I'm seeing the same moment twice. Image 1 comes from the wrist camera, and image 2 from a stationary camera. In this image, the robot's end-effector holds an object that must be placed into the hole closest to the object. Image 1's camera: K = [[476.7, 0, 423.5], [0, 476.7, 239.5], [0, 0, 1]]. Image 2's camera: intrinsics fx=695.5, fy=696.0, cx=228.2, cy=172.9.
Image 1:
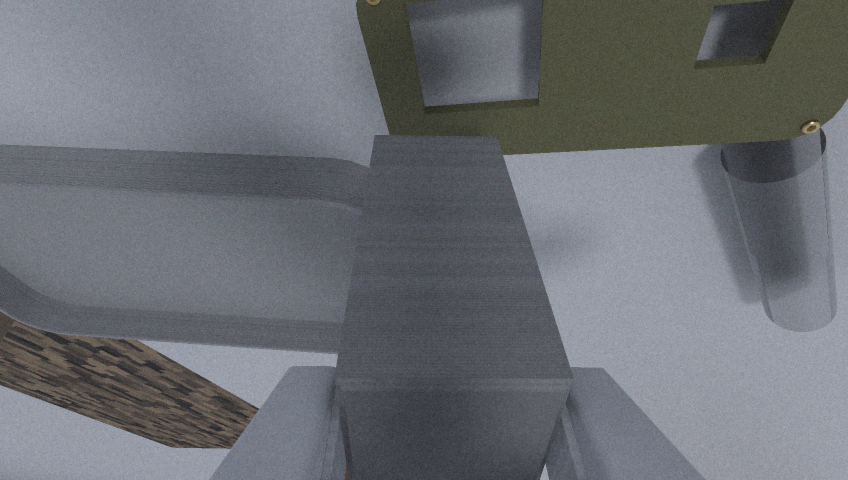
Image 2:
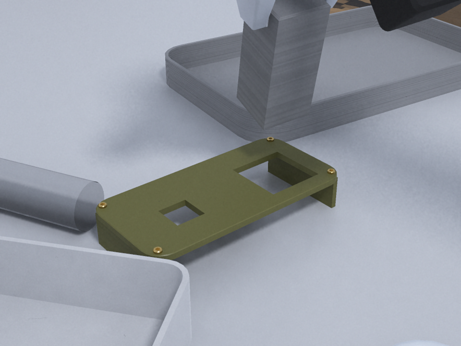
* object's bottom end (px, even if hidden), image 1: (433, 186)
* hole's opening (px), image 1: (476, 59)
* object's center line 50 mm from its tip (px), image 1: (442, 334)
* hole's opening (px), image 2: (275, 171)
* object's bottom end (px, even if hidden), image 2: (272, 107)
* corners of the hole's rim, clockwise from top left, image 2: (232, 169), (277, 151), (318, 174), (273, 194)
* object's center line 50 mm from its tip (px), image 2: (283, 31)
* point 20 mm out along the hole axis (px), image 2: (276, 139)
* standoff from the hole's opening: 29.5 mm
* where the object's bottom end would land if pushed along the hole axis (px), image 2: (270, 154)
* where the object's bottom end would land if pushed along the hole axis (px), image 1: (441, 111)

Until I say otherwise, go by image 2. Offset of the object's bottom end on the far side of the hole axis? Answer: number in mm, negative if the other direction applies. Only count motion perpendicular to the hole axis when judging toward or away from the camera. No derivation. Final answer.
19.4

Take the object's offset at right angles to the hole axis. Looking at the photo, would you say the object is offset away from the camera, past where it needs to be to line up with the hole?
Yes

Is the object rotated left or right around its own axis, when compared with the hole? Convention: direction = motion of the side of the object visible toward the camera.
left

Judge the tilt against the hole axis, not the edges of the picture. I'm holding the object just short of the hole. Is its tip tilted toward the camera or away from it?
Away from the camera.

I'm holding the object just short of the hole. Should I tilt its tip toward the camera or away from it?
Toward the camera.

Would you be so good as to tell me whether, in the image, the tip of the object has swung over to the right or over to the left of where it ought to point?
It has swung 5° over to the left.

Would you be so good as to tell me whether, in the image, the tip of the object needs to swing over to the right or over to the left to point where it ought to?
It needs to swing 5° over to the right.

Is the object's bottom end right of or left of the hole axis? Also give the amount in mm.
left, 2.8 mm

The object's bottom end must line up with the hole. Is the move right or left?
right
